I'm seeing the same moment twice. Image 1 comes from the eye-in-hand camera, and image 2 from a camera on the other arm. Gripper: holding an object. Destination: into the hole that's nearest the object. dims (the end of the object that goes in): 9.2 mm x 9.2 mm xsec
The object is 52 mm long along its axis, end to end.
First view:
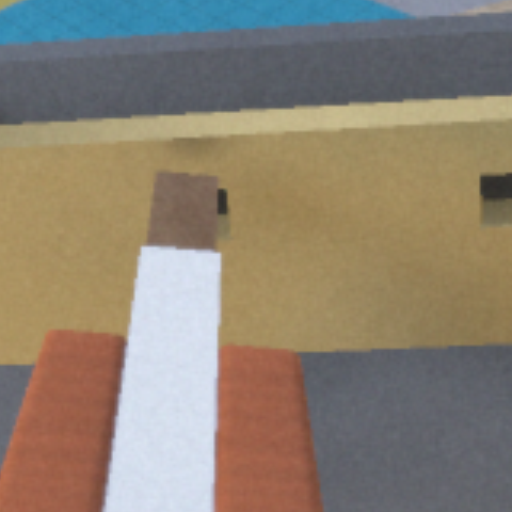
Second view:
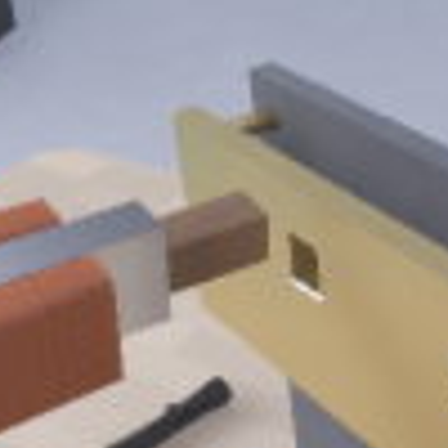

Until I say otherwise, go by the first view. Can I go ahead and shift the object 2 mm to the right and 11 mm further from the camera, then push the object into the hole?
Not yet. Roll the object 10° anticlockwise, as seen from its rear end. Then make that move, and push it straight in.
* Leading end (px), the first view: (185, 197)
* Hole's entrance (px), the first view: (198, 216)
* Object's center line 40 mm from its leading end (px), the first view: (162, 471)
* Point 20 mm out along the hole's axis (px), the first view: (191, 323)
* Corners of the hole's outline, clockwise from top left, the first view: (164, 193), (226, 189), (231, 239), (171, 242)
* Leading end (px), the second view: (256, 224)
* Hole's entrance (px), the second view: (304, 265)
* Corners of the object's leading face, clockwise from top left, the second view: (242, 190), (268, 214), (269, 257), (244, 232)
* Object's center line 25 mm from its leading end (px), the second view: (124, 270)
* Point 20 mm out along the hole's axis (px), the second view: (204, 302)
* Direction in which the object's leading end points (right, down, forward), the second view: [0.87, -0.32, 0.37]
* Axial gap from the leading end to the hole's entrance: 8 mm
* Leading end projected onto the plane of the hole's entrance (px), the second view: (296, 209)
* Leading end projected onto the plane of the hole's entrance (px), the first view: (188, 160)
